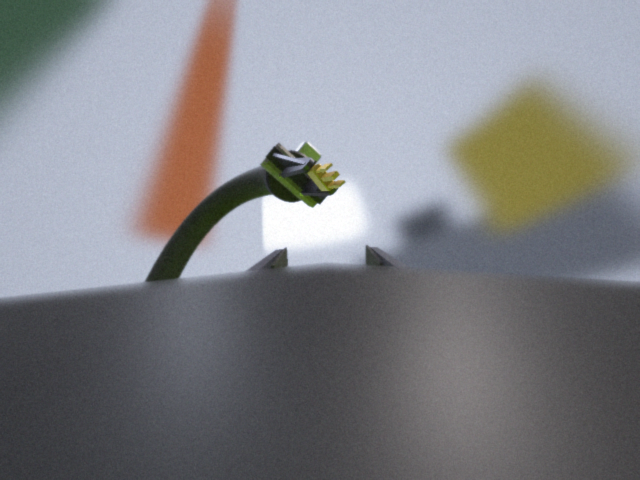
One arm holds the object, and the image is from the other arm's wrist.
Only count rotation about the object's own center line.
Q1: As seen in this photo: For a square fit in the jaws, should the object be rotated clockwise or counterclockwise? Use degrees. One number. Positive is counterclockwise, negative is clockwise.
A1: 8
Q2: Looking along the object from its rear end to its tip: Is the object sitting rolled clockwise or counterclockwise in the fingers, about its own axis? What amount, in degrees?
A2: Counterclockwise, 8°
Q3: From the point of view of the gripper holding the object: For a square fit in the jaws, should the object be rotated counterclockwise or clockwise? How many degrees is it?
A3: Clockwise, 8°
